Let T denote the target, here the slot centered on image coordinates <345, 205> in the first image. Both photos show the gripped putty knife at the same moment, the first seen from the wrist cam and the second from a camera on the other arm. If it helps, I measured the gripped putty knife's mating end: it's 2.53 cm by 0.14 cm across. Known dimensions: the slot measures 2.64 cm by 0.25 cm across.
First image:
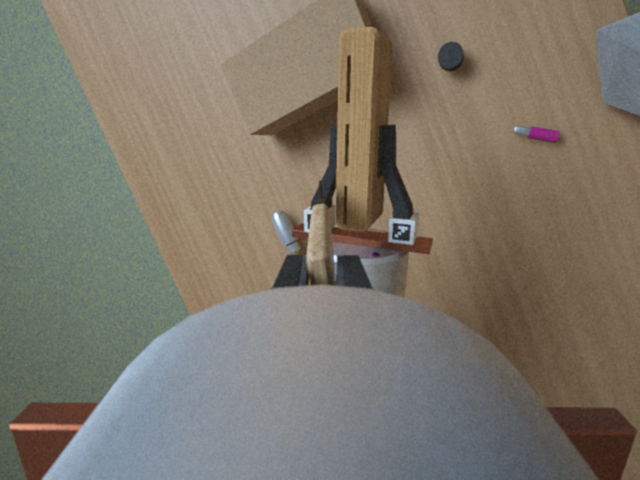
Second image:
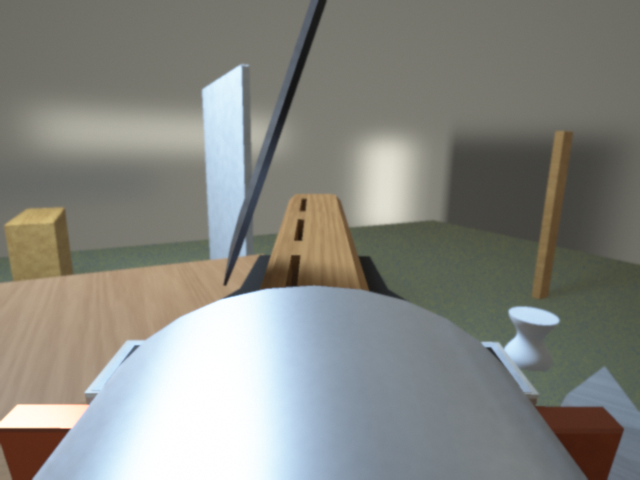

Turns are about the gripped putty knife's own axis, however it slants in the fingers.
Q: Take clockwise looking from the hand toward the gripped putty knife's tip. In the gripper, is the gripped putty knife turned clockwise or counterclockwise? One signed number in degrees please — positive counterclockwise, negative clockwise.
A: 9

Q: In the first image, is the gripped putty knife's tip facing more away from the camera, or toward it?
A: Away

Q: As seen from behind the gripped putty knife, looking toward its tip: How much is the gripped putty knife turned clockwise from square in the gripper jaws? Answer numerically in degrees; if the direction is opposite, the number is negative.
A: -9

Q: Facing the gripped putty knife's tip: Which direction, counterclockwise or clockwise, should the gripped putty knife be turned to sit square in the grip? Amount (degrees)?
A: Counterclockwise, 9 degrees

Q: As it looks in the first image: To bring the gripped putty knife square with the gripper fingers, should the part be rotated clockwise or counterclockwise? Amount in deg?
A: Clockwise, 9 degrees
